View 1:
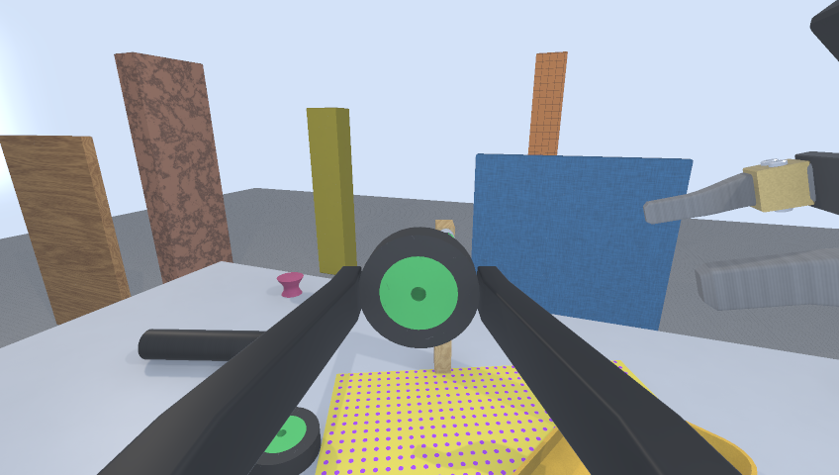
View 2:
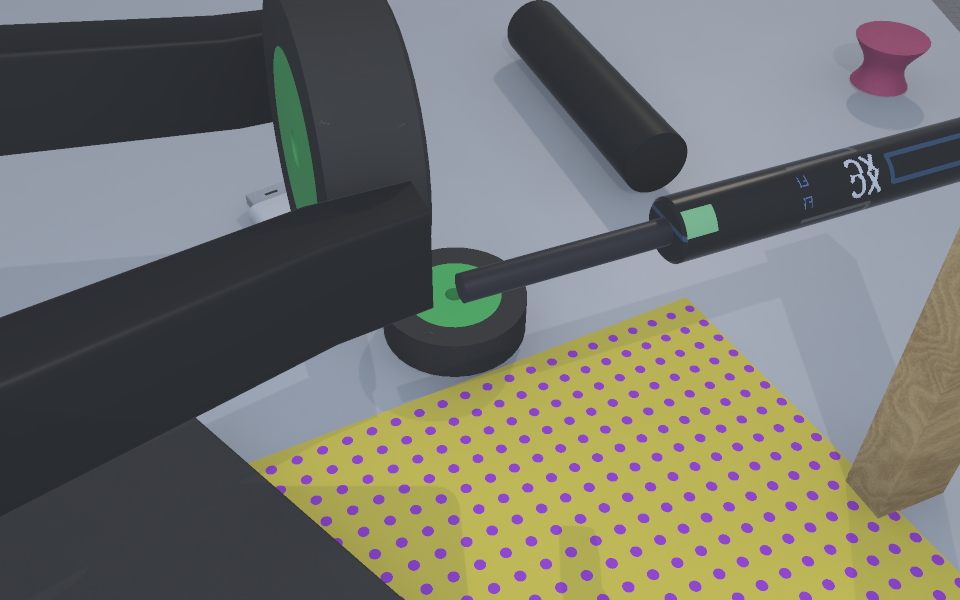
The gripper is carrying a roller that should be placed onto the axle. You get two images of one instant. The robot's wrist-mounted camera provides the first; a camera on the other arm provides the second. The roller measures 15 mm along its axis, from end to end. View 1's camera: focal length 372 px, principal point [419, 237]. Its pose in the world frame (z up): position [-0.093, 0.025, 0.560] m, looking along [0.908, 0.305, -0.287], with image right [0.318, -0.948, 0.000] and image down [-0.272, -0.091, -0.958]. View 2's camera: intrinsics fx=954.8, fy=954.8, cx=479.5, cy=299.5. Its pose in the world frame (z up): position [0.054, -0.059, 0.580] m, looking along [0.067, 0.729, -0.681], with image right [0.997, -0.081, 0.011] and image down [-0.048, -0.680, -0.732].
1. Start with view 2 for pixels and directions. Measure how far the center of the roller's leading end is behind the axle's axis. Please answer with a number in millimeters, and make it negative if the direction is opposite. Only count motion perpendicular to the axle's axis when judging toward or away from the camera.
4.2
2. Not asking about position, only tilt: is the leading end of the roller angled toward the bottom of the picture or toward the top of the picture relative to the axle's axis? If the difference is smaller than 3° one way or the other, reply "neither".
down
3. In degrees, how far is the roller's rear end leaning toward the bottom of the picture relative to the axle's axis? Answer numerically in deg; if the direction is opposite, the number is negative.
-4
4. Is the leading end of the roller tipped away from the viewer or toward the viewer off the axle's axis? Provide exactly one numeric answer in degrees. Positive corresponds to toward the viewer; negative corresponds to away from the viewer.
1
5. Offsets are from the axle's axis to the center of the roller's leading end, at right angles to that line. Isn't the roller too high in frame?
Yes
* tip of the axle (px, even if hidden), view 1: [464, 312]
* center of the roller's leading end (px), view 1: [420, 280]
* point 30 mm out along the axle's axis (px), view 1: [472, 350]
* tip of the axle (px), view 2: [460, 288]
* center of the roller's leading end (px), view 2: [387, 134]
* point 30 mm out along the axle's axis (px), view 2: [278, 339]
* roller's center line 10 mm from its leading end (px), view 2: [326, 144]
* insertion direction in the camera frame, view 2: [0.92, -0.26, 0.29]
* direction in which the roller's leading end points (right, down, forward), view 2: [0.94, -0.20, 0.28]
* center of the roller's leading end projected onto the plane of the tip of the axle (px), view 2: [413, 129]
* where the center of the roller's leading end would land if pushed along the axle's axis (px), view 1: [420, 276]
